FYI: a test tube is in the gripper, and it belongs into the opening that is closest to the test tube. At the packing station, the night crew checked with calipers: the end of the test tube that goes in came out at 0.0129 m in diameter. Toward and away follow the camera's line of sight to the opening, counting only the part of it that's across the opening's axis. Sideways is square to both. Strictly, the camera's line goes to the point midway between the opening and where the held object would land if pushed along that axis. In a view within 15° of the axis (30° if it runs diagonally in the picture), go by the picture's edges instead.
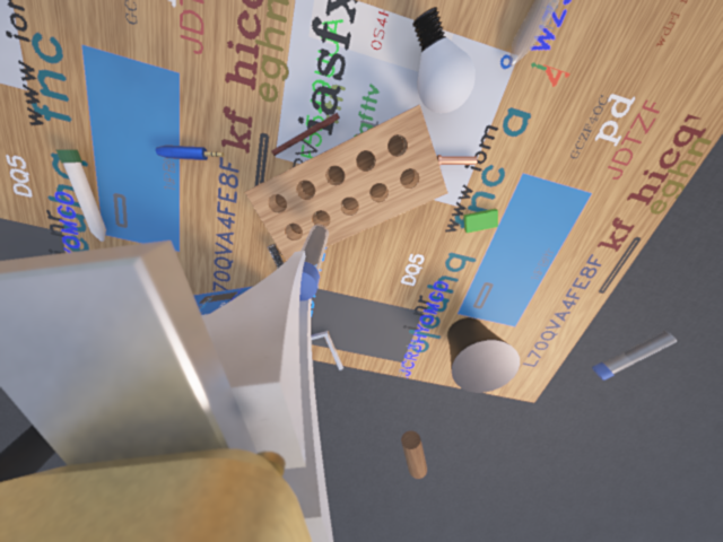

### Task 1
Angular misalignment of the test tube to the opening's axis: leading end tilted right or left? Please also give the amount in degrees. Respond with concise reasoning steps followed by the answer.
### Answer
Leading end at (319, 232)
50 mm back along its center line: (308, 262)
If it were straight, that would be at (308, 259)
The difference has a component of 1.7 px right
At about 1.89 px/mm, that's 1.7 / 1.89 = 0.9 mm
Its tail end leans asin(0.9 / 50) = 1° that way, so its leading end points left
Answer: 1 deg left
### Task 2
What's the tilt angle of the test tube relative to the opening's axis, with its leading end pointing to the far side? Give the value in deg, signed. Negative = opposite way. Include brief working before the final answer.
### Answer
If it were straight, the test tube would be seen about 18° from end-on
It's seen about 20° from end-on
Its tail end leans 20 - 18 = 2° to the far side, so its leading end points to the near side
Answer: -2
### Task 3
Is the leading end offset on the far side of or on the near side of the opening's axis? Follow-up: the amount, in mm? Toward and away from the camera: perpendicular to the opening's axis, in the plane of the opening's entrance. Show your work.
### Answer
Leading end at (319, 232), opening at (321, 219)
Gap along the axis ≈ 14.4 mm
Pushed straight in, it lands at (321, 227)
Its miss has a component of 6.6 px to the far side
Scale that way ≈ 1.31 px/mm
Offset = 6.6 / 1.31 = 5.0 mm
Answer: 5.0 mm to the far side
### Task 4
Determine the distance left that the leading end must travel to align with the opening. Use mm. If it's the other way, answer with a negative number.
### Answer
+2.7
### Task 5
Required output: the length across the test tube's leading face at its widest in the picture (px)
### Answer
17
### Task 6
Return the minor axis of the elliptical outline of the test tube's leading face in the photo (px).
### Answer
16
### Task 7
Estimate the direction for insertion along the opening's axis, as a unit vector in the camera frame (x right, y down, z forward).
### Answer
[-0.01, -0.41, 0.91]
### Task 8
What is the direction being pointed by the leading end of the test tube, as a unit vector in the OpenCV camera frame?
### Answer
[-0.01, -0.44, 0.90]
